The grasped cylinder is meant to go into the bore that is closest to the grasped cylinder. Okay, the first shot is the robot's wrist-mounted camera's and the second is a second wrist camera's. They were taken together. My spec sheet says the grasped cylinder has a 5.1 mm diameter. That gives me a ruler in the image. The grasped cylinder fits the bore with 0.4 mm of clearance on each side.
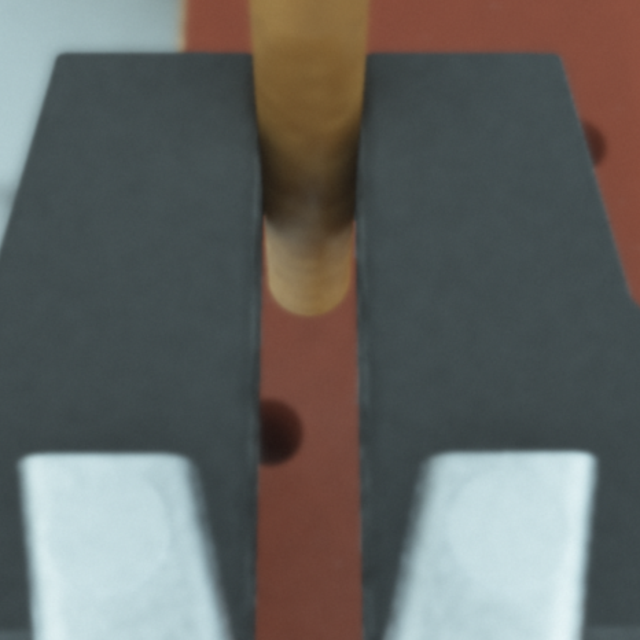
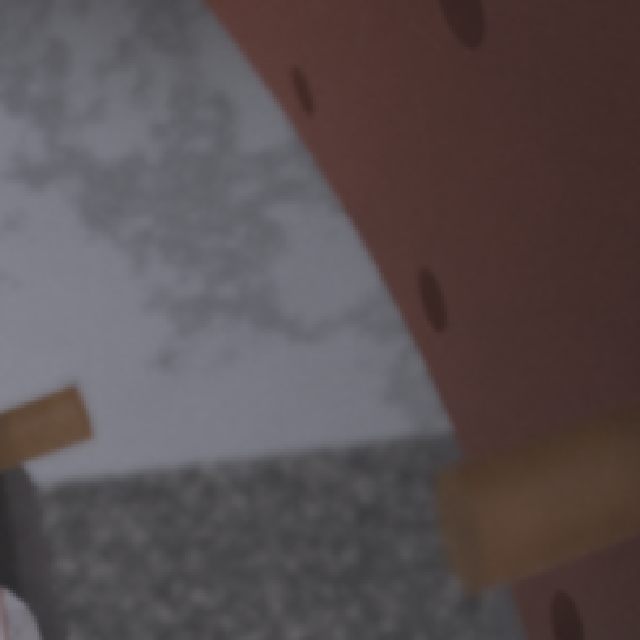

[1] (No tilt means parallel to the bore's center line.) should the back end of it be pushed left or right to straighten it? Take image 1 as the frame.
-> right
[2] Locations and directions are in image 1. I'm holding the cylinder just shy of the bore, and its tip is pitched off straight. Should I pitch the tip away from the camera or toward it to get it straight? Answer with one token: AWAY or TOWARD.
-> TOWARD
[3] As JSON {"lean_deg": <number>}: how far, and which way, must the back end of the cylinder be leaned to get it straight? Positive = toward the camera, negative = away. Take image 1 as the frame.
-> {"lean_deg": -2}
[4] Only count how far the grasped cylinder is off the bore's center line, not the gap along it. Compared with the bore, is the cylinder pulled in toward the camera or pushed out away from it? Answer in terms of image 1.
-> Pulled in
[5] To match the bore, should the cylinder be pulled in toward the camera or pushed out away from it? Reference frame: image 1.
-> Pushed out
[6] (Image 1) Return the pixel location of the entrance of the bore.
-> [269, 432]
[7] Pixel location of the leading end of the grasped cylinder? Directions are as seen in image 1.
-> [309, 277]
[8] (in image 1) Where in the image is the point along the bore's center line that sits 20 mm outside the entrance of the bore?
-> [292, 347]
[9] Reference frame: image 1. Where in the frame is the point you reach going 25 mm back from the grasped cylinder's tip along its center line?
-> [309, 56]
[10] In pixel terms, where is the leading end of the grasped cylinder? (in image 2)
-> [83, 411]
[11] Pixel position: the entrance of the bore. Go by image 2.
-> [432, 300]
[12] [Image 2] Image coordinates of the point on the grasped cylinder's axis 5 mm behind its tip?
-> [32, 430]
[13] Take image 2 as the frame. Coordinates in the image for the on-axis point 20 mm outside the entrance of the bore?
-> [230, 361]
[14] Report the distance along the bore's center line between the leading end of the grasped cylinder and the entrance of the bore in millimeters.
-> 33.8 mm
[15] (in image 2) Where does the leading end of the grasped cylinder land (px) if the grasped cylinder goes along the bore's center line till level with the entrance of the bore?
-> [434, 307]
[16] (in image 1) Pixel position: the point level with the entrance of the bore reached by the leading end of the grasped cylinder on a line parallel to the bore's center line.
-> [265, 439]
